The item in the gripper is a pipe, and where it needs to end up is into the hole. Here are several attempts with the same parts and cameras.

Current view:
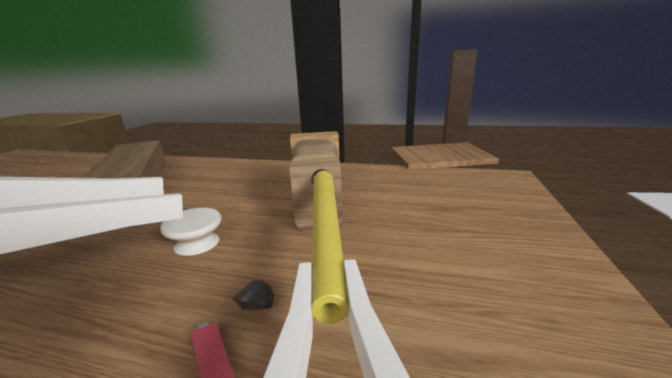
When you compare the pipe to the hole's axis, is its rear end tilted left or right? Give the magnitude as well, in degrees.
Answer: 0 deg
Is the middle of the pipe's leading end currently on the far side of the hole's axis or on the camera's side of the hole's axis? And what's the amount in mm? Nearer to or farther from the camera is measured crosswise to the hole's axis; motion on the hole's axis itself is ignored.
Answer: Camera's side, 2.0 mm
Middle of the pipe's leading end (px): (323, 179)
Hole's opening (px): (321, 179)
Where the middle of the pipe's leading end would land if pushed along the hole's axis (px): (323, 176)

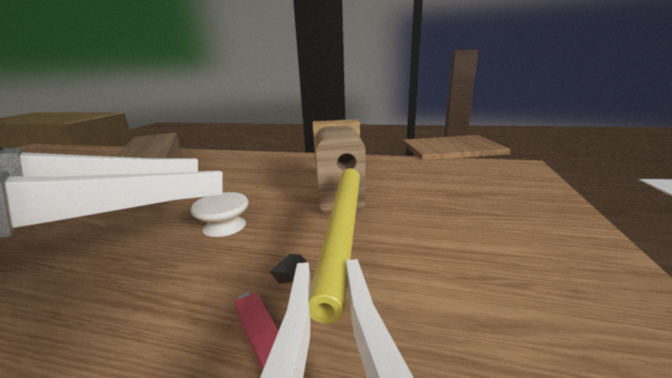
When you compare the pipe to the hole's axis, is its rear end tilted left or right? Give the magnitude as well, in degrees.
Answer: Left, 10 deg
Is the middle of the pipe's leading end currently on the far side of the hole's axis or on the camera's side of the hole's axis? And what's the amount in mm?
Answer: Far side, 4.6 mm
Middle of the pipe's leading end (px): (350, 177)
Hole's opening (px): (346, 163)
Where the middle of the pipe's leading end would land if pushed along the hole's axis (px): (347, 168)

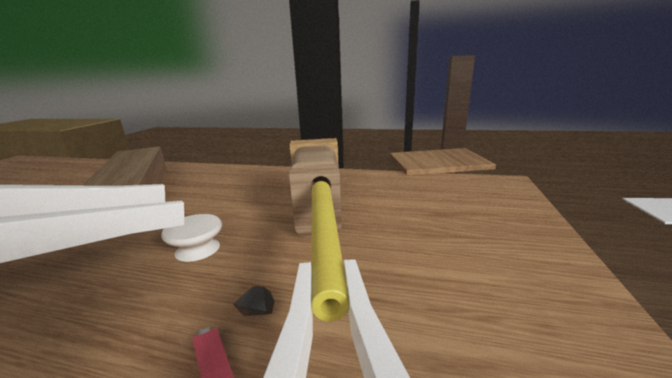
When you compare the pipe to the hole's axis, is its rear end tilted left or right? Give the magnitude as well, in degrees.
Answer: Right, 1 deg
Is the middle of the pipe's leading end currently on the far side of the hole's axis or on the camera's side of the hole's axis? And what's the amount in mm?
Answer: Far side, 0.3 mm
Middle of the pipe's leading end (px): (321, 190)
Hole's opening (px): (320, 185)
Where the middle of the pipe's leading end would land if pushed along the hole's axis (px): (320, 186)

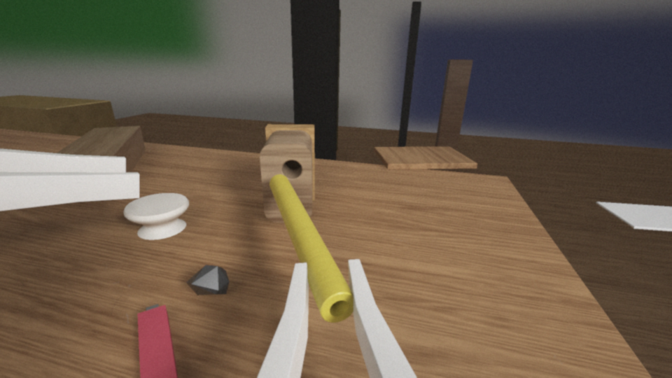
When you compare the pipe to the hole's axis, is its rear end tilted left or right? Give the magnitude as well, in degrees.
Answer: Right, 15 deg
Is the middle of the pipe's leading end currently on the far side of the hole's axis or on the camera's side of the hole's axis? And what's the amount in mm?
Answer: Far side, 7.2 mm
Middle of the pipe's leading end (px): (279, 183)
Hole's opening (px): (291, 169)
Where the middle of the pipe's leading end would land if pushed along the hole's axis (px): (281, 177)

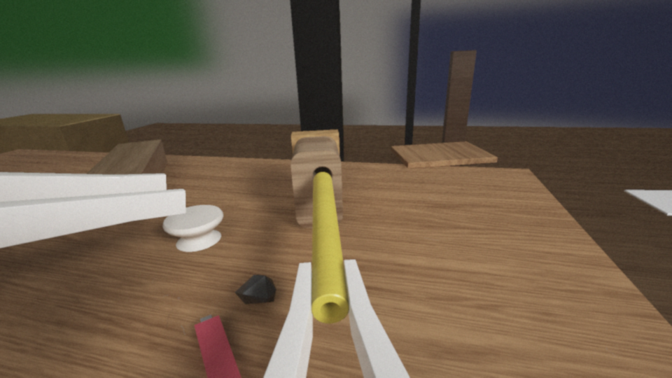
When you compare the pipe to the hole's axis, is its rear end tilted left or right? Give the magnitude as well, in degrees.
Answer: 0 deg
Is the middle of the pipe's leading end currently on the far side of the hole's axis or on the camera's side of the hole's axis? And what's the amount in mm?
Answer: 0.0 mm
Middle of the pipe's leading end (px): (322, 181)
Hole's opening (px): (322, 176)
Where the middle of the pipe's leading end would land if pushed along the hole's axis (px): (322, 176)

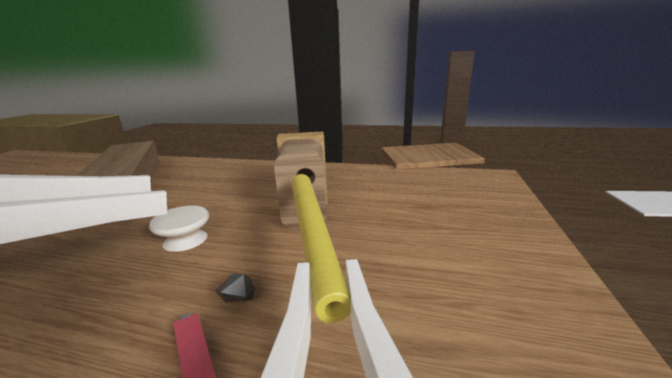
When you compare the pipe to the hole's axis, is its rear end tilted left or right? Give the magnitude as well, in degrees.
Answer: Right, 7 deg
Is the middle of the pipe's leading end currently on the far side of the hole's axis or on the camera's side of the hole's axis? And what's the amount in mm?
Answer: Camera's side, 1.4 mm
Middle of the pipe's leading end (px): (301, 183)
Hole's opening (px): (305, 177)
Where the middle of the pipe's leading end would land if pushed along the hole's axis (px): (302, 175)

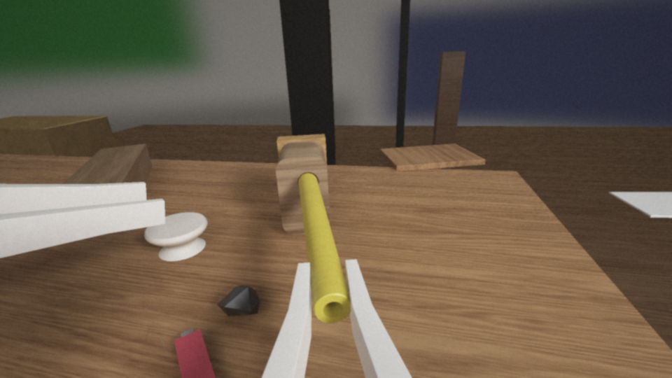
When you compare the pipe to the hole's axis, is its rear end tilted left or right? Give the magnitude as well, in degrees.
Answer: Right, 4 deg
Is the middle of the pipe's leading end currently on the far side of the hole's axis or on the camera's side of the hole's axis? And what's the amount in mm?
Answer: Camera's side, 2.3 mm
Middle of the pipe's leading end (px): (307, 182)
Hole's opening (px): (308, 182)
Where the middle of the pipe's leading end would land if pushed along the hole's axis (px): (307, 179)

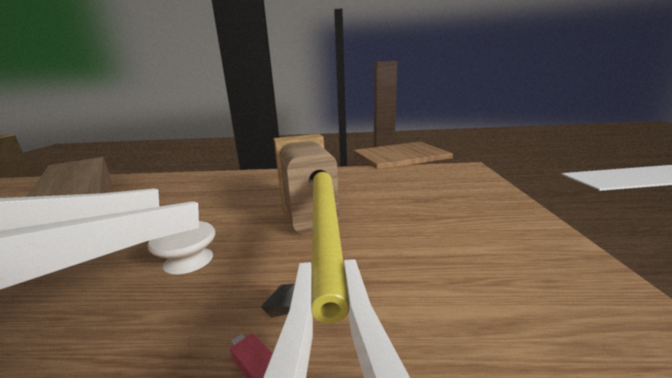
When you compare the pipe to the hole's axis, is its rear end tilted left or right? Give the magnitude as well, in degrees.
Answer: Left, 13 deg
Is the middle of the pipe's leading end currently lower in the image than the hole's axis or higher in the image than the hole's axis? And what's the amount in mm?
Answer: Higher, 1.4 mm
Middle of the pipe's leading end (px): (322, 181)
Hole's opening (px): (318, 179)
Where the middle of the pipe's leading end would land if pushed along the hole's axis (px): (320, 177)
